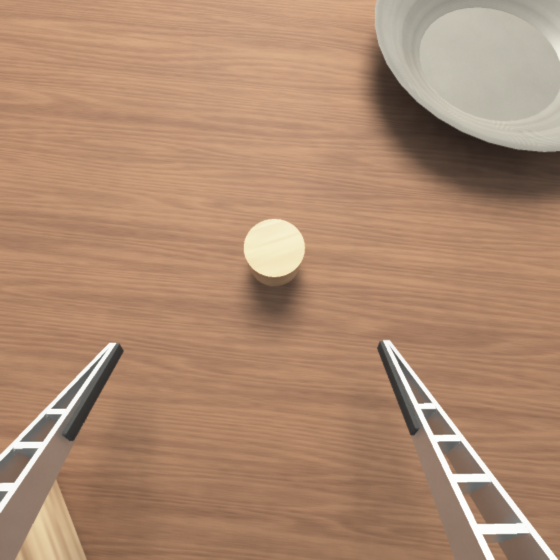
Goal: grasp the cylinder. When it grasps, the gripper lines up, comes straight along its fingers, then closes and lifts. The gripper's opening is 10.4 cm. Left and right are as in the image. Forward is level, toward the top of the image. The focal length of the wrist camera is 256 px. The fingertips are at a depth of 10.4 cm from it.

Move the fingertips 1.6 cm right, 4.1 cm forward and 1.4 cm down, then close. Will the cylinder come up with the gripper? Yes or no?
Yes

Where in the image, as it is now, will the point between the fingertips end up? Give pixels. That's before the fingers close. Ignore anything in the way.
[288, 259]
